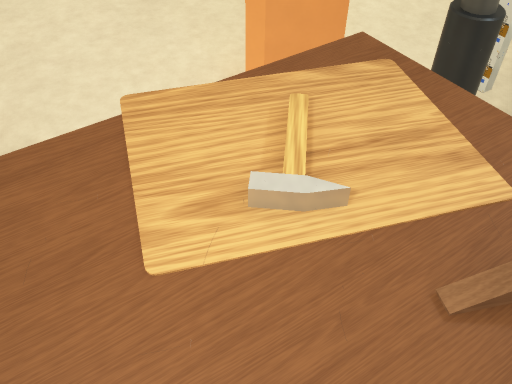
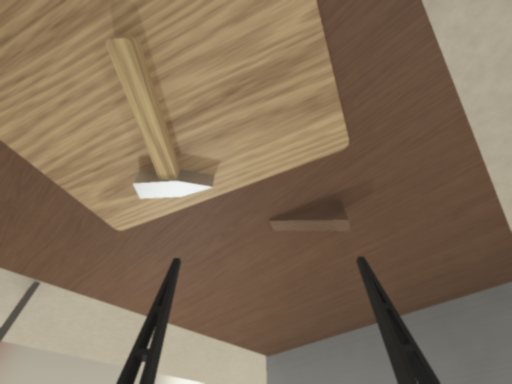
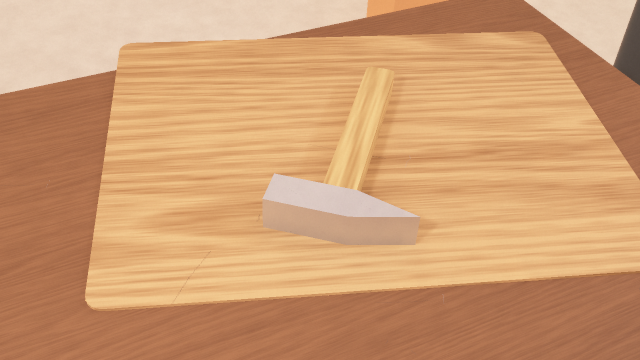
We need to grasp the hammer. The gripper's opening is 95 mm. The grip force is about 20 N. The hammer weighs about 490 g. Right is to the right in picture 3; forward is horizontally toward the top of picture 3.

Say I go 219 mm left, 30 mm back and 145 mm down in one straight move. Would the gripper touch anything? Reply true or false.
false
